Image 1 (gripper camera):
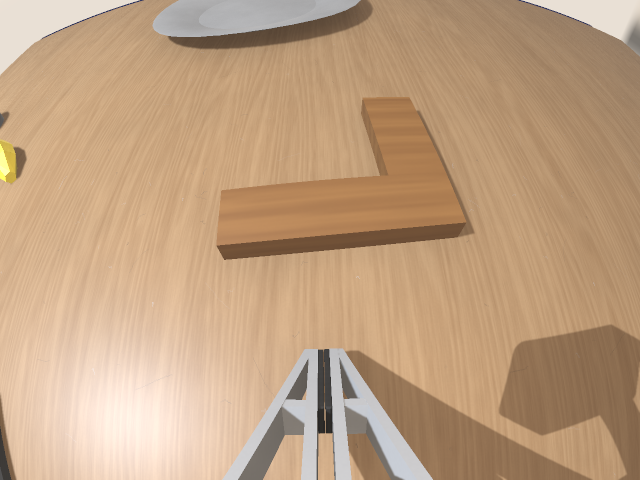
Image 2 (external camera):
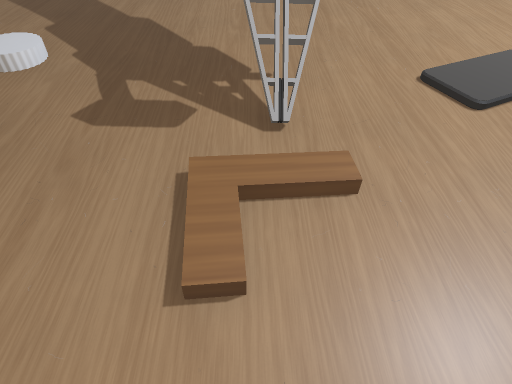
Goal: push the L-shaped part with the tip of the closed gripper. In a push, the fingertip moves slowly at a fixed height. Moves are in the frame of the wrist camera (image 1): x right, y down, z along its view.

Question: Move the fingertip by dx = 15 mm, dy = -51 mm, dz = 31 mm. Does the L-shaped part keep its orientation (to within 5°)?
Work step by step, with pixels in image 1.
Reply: The push goes from [323, 361] to [360, 214].
In image 1, it goes mostly up.
The center of mass is at [366, 180].
The push's line passes through the center of mass.
Pushing up, through the center of mass, slides it with almost no turn.
Answer: Yes.

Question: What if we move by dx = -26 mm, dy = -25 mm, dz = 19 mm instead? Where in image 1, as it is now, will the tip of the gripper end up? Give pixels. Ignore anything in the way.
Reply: [256, 281]

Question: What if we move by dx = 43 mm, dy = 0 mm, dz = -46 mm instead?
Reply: [514, 415]
